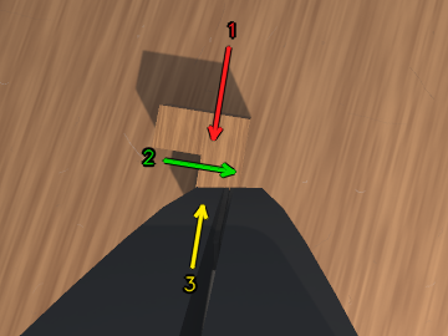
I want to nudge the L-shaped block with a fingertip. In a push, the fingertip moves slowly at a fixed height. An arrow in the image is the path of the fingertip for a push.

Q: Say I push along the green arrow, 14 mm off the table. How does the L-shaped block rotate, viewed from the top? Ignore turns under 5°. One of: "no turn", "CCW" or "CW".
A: CCW

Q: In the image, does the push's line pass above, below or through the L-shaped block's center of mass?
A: Below it

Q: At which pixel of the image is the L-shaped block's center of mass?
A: (210, 157)

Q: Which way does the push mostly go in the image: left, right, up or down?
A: right
